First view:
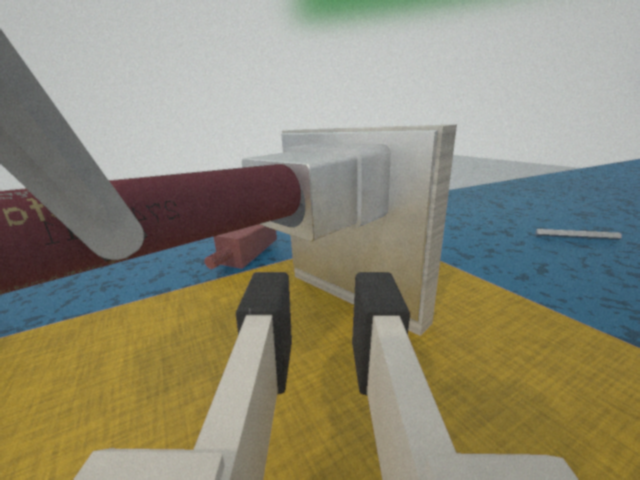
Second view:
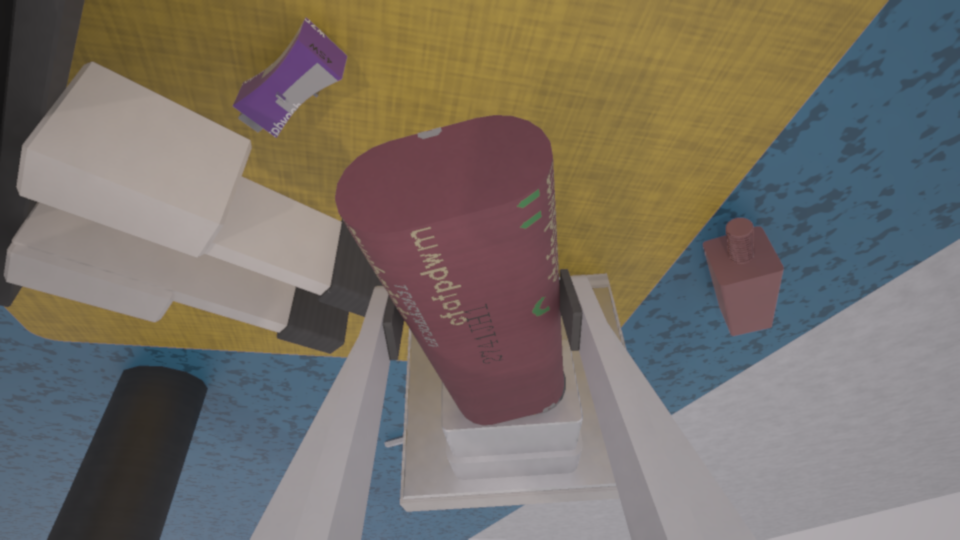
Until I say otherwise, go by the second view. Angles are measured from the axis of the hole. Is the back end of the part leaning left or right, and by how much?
Left, 5°
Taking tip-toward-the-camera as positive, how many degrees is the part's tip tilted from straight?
-4 degrees
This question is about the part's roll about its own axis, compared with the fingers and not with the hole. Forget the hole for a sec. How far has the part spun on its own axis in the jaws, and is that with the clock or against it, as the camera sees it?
9 degrees against the clock
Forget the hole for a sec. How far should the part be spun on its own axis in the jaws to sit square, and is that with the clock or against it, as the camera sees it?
9 degrees with the clock
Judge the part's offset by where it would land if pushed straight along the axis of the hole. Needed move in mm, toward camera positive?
-2.7 mm
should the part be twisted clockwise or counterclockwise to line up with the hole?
clockwise
